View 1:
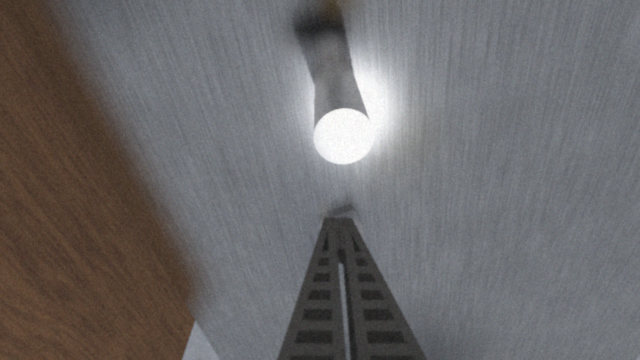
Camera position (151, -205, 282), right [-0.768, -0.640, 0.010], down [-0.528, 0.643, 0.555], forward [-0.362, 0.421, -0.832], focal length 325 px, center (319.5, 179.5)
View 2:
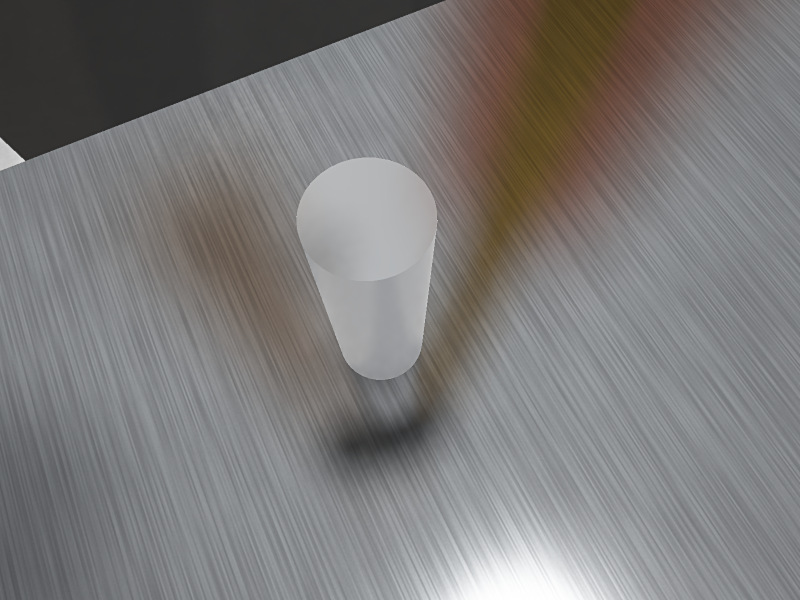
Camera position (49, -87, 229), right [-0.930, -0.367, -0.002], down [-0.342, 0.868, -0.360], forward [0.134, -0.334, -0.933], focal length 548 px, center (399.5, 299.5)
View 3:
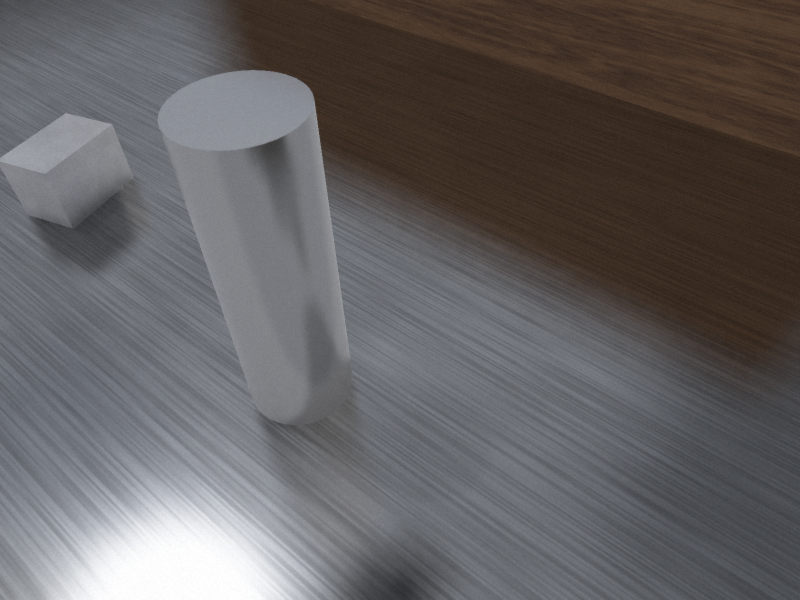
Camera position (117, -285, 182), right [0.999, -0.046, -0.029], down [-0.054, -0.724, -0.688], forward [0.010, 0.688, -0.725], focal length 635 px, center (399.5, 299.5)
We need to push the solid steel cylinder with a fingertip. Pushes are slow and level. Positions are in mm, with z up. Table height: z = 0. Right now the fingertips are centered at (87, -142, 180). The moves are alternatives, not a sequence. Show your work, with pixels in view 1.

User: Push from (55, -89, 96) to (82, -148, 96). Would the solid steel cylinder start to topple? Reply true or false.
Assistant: Center of mass: (338, 105)
Path: (316, 210) to (342, 132)
The push is 96 mm up, and the edge of the base is 18 mm past the center of mass.
Tipping takes table friction over about 0.2, and most tables have more.
Answer: true

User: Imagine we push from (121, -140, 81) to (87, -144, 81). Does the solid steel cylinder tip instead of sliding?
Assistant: Center of mass: (338, 105)
Path: (286, 95) to (331, 122)
The push is 81 mm up, and the edge of the base is 18 mm past the center of mass.
Tipping takes table friction over about 0.2, and most tables have more.
Answer: Yes

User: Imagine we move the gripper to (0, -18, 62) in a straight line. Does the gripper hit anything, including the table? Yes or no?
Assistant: Path of the gripper's tip: (337, 225) to (312, 260)
Height above the table: 180 mm to 62 mm
Nothing is in the way.
Answer: No

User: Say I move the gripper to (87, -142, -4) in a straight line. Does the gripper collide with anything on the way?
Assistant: Path of the gripper's tip: (337, 225) to (326, 85)
Height above the table: 180 mm to -4 mm
After 74 mm, a finger hits the solid steel cylinder at (331, 148).
Answer: Yes.
